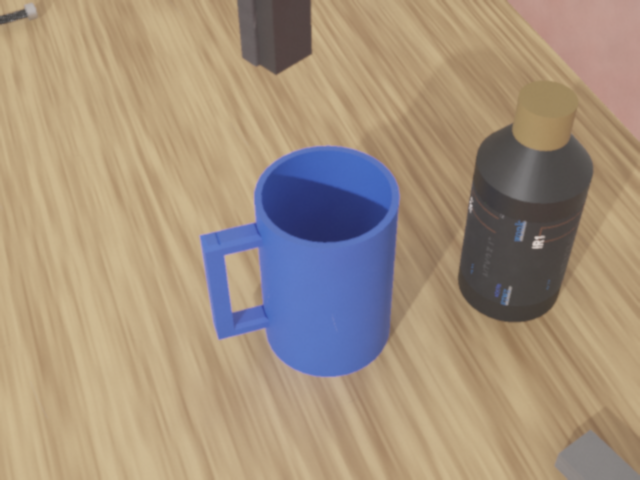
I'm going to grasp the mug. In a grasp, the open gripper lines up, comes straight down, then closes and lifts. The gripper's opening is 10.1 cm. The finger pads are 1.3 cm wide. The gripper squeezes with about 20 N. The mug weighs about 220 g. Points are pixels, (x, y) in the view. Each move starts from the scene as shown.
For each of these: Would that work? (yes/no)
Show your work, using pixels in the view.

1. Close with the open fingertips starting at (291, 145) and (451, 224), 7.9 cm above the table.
Way in: clear.
The fingers overlap it by 2.4 cm from their tips.
They meet a corner or a slope.
That's too steep for friction to hold.
Answer: no

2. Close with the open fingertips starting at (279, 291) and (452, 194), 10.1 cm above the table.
Way in: clear.
The fingers overlap it by 0.2 cm from their tips.
They meet a corner or a slope.
That's too steep for friction to hold.
Answer: no

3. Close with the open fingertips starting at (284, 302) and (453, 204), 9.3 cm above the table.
Way in: clear.
The fingers overlap it by 1.1 cm from their tips.
They meet a corner or a slope.
That's too steep for friction to hold.
Answer: no

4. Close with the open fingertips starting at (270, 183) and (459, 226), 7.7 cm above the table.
Way in: clear.
The fingers overlap it by 2.6 cm from their tips.
They meet a corner or a slope.
That's too steep for friction to hold.
Answer: no

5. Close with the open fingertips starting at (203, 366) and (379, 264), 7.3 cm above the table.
Way in: a finger hits the mug at (393, 217).
Answer: no

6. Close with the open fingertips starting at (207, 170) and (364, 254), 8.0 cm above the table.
Way in: a finger hits the mug at (366, 236).
Answer: no
